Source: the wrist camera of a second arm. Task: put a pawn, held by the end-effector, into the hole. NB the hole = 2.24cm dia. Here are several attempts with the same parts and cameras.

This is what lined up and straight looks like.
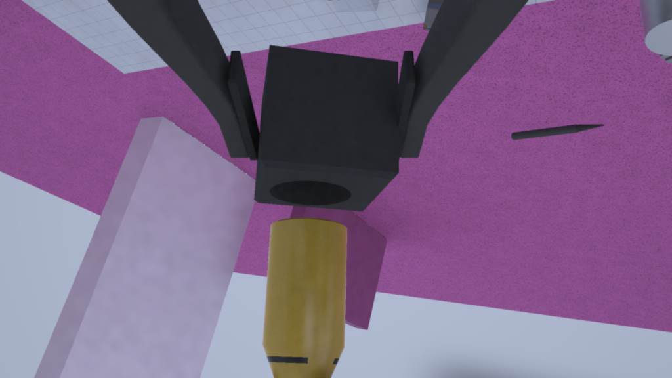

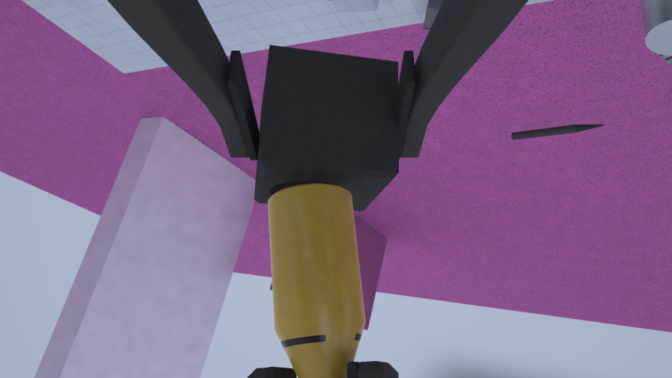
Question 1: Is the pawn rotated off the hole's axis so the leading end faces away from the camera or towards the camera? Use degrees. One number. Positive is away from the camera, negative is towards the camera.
+3
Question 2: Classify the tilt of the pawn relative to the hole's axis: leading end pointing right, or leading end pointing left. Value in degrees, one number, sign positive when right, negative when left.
-7
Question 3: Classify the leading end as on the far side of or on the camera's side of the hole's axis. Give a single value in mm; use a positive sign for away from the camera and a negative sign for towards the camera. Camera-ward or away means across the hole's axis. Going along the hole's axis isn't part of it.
-14.2

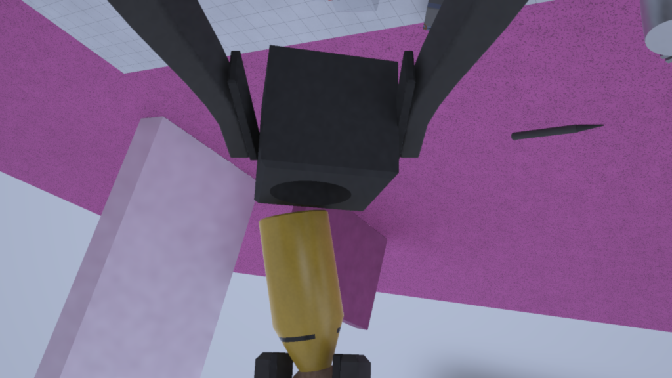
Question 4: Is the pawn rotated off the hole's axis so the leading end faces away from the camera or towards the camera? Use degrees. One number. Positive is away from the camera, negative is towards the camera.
-9
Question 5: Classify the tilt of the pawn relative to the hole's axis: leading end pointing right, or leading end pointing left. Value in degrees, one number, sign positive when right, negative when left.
-11
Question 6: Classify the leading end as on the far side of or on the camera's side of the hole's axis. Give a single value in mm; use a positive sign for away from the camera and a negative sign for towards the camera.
+13.0

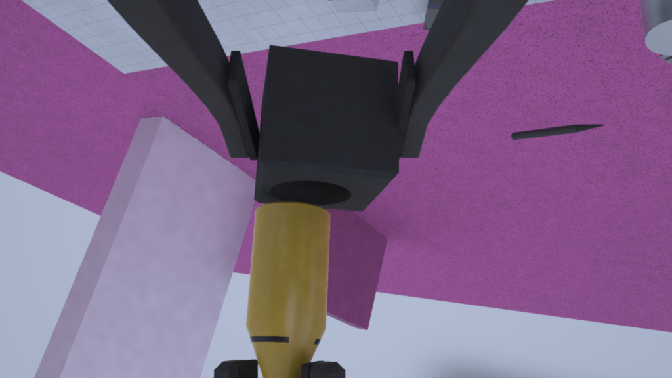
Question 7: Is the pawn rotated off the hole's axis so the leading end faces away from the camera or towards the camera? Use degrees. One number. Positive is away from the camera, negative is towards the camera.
0
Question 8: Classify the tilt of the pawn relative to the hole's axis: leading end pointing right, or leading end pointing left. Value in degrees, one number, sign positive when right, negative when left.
0
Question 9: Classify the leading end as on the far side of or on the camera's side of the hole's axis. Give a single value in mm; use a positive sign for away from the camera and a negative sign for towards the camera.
+2.5

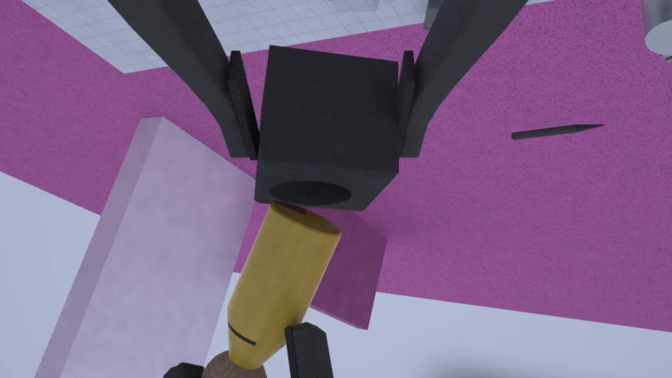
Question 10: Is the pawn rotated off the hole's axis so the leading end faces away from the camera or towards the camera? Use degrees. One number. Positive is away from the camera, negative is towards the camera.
-28
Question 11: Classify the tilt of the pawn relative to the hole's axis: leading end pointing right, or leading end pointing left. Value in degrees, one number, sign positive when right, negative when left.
+21
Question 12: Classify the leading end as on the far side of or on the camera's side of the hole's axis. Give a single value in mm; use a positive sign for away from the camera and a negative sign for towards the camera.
-2.3

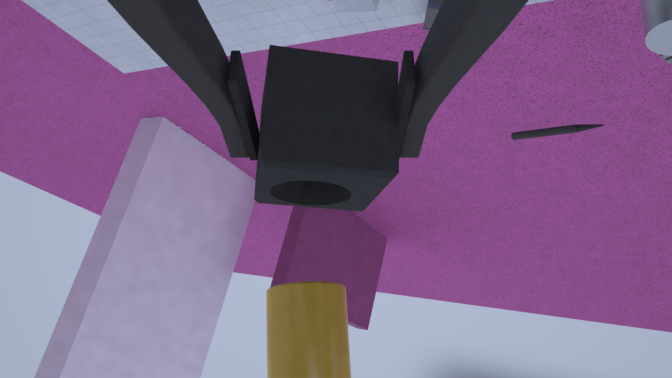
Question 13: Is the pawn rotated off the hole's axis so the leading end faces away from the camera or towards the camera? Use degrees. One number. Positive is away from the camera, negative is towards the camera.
+3
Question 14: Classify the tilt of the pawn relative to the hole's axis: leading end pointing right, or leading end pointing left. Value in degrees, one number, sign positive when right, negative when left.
-5
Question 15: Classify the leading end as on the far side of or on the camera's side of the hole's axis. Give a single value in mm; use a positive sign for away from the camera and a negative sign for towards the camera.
-0.2

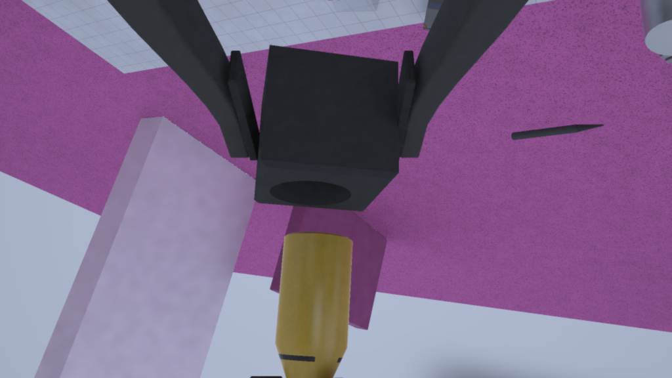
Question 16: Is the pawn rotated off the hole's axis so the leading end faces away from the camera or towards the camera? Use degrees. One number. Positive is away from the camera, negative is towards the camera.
-2
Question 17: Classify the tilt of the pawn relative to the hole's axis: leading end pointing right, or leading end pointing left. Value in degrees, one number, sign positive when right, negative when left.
+2
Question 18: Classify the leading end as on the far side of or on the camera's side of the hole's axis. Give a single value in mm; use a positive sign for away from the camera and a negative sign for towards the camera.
+17.0

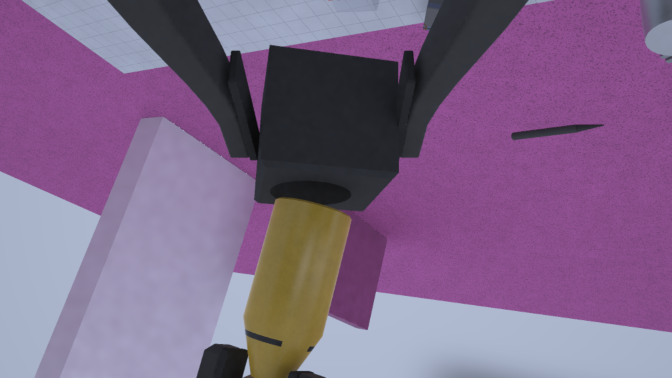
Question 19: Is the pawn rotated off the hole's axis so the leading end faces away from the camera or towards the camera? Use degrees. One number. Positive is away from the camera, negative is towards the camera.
-7
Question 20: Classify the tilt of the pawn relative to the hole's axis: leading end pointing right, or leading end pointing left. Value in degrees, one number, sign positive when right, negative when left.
+12
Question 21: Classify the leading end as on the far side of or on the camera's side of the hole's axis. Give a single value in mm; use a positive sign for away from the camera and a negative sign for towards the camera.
-4.9
